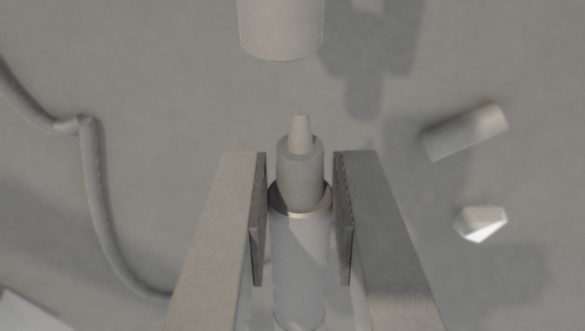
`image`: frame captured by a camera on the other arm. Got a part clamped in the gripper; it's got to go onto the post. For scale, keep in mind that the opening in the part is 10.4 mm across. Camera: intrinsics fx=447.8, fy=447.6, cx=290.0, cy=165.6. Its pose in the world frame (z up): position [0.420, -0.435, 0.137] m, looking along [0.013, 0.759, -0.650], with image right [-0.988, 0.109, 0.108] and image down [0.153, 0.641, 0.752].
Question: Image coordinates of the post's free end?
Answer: [300, 111]
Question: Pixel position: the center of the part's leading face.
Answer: [281, 42]
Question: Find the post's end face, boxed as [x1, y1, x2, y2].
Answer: [291, 106, 308, 115]
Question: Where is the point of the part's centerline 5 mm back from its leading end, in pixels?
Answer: [280, 12]
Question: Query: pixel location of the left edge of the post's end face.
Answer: [291, 111]
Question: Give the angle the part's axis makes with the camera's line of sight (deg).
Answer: 63.0 degrees
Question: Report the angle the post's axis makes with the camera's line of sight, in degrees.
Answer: 56.3 degrees
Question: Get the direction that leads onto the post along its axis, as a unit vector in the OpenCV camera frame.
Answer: [0.01, 0.76, 0.65]
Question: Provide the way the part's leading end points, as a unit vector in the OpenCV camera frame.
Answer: [0.01, 0.74, 0.68]
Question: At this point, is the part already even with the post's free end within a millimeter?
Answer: no
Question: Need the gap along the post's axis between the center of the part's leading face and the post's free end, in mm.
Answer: 10.9 mm
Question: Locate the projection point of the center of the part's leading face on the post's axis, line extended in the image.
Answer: [300, 53]
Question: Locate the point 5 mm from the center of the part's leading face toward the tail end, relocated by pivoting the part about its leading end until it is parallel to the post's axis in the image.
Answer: [280, 12]
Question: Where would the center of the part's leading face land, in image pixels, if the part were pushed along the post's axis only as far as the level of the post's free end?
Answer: [283, 98]
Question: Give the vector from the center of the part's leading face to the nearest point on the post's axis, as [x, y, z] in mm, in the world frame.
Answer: [-2.7, -0.3, 4.3]
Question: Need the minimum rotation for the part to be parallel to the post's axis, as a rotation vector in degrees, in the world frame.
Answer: [2, 0, 0]
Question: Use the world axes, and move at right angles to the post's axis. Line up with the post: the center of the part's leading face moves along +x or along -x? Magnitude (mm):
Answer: -x, 2.7 mm
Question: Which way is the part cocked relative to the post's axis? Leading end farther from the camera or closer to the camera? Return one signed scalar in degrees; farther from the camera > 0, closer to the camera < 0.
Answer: 1.8
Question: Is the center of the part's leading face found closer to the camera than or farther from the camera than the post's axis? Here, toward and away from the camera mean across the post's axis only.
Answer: farther
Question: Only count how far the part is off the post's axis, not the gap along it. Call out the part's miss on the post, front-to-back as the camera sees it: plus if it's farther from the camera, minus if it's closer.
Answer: +4.0 mm
